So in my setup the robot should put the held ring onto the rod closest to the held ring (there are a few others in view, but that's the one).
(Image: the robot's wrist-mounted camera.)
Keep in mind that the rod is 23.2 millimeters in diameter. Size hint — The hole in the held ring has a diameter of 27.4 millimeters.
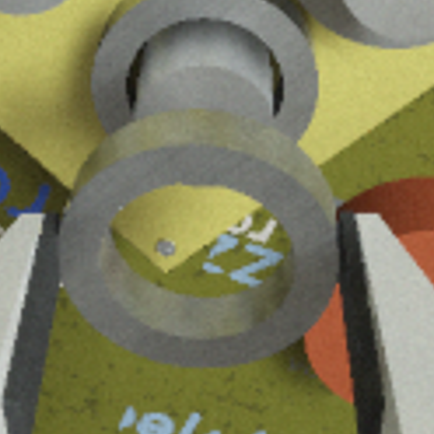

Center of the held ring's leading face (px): (201, 225)
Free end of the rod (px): (203, 128)
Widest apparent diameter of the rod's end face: 142 px
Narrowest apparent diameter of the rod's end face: 121 px
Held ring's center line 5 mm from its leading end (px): (199, 246)
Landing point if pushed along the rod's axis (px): (204, 142)
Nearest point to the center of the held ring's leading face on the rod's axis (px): (200, 210)
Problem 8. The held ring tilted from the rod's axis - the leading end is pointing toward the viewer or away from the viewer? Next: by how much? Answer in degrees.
0°
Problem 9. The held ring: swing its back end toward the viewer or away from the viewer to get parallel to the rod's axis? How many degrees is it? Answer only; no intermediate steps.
0°
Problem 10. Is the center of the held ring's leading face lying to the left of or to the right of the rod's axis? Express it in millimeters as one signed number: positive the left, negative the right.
-0.2
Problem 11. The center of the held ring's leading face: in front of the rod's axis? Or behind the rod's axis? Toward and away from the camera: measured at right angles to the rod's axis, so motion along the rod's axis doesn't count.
Behind
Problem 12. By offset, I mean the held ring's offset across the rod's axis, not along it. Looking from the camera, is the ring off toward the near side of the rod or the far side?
Far side
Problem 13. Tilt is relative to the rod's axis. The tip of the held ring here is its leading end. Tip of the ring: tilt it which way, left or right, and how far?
3° to the left
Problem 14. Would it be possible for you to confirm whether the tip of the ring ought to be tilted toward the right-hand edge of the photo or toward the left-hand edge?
It ought to be tilted toward the left-hand edge.
